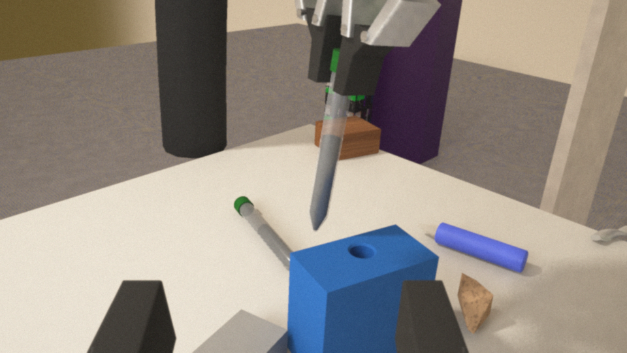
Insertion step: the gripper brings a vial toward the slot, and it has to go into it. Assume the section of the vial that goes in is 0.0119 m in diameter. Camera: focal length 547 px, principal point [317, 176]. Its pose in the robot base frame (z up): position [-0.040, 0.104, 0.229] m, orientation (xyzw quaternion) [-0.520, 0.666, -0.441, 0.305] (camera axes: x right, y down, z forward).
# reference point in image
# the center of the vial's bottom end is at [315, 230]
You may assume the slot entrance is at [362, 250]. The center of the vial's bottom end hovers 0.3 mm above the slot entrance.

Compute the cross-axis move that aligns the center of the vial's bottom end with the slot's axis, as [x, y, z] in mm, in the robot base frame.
[-24.7, -20.1, 0.0]
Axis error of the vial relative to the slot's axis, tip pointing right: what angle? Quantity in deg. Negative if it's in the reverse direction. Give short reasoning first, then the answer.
Tip at [315, 230]
50 mm back along its center line: [329, 150]
If it were straight, that would be at [319, 150]
The difference has a component of 9.6 px right
At about 1.85 px/mm, that's 9.6 / 1.85 = 5.2 mm
Its tail end leans asin(5.2 / 50) = 6° that way, so its tip points left
Answer: -6
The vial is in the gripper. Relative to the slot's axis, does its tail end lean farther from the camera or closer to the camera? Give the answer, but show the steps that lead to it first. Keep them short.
If it were straight, the vial would be seen about 59° from end-on
It's seen about 62° from end-on
Its tail end leans 62 - 59 = 3° farther from the camera, so its tip points closer to the camera
Answer: farther
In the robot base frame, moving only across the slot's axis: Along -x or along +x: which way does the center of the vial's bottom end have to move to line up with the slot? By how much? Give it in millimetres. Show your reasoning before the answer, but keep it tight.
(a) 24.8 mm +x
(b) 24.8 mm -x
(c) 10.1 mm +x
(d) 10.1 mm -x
Move right ≈ 27.4 mm, along [-0.35, -0.94, 0.00]
Move farther from the camera ≈ -16.2 mm, along [0.94, -0.35, 0.00]
x: 27.4 × -0.35 + -16.2 × 0.94 = -24.8 mm
Answer: b
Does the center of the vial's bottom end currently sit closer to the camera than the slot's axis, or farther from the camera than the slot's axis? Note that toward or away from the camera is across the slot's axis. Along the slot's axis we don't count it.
farther
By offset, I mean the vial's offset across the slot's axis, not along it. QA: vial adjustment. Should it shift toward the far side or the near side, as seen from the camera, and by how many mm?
Near side, 16.2 mm
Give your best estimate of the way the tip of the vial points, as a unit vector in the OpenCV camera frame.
[-0.16, 0.91, 0.39]
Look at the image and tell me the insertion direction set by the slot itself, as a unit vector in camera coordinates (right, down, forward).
[-0.05, 0.90, 0.43]
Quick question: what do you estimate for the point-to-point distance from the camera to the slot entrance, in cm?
30.4 cm
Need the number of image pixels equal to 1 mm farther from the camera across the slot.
1.0
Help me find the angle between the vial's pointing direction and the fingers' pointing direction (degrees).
0
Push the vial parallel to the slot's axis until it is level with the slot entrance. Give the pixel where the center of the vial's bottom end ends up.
[314, 231]
